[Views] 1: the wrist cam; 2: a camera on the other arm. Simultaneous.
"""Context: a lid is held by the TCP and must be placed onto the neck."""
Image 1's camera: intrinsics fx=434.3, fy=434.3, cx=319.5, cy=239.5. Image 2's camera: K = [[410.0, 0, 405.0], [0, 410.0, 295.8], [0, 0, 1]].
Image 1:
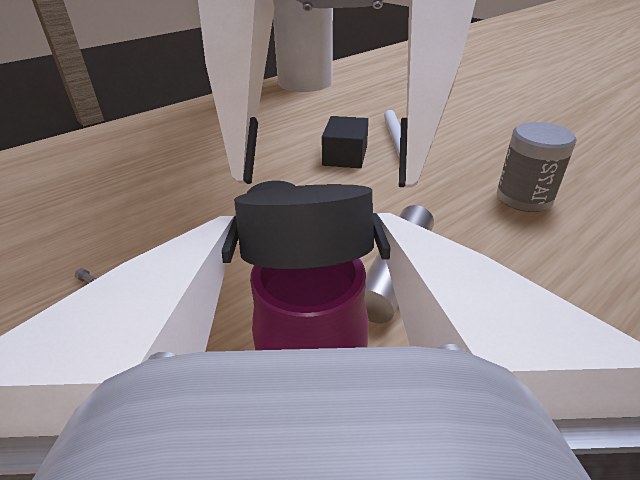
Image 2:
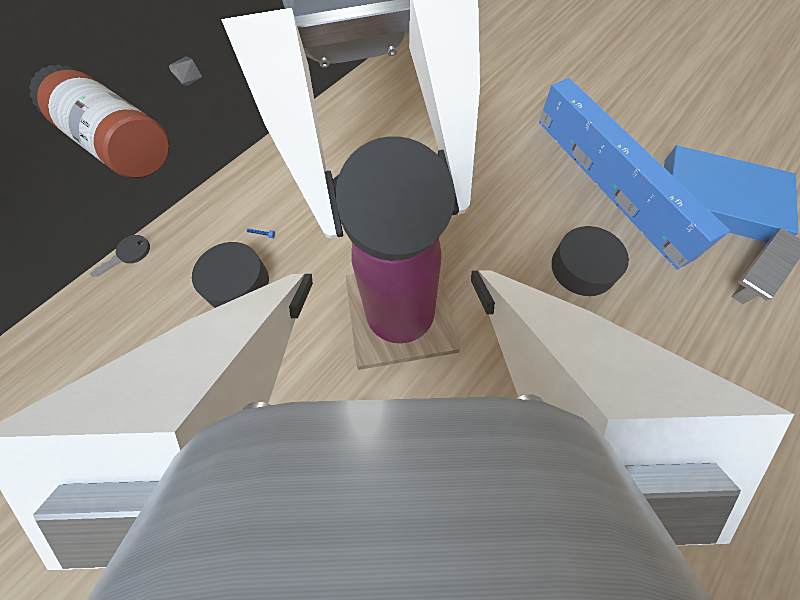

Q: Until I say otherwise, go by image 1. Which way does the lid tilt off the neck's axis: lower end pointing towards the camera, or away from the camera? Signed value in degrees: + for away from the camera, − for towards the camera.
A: -24
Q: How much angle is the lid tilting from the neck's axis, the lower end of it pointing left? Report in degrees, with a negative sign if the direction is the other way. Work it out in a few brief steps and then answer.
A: Lower end at (307, 248)
10 mm back along its center line: (305, 219)
If it were straight, that would be at (306, 224)
The difference has a component of 0.8 px left
At about 3.11 px/mm, that's 0.8 / 3.11 = 0.3 mm
Its rear end leans asin(0.3 / 10) = 2° that way, so its lower end points right
Answer: -2
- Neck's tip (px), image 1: (308, 271)
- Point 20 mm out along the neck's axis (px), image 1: (305, 224)
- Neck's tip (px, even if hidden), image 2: (394, 222)
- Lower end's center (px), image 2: (392, 207)
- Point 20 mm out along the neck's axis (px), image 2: (392, 192)
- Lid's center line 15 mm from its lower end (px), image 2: (395, 197)
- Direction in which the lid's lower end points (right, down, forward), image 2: [-0.10, 0.04, 0.99]
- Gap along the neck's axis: 10.2 mm
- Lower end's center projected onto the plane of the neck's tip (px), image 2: (393, 222)
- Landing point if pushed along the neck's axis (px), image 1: (308, 271)
